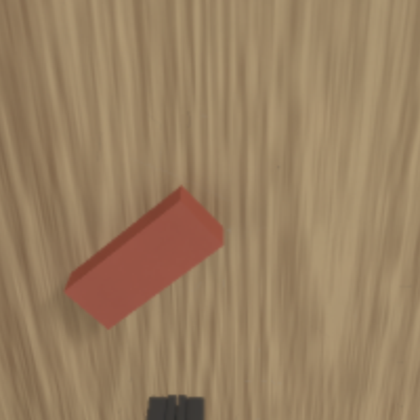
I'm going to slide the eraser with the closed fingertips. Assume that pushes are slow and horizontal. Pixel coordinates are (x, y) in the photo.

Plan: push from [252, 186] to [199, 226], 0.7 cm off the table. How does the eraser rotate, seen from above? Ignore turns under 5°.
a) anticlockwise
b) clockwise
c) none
c
